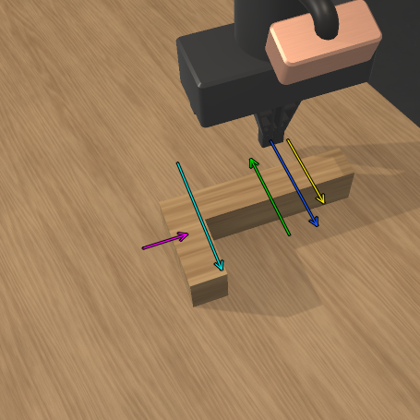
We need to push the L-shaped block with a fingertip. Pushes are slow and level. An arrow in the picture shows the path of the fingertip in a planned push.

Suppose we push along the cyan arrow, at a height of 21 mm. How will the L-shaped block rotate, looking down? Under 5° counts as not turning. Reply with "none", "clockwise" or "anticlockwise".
anticlockwise
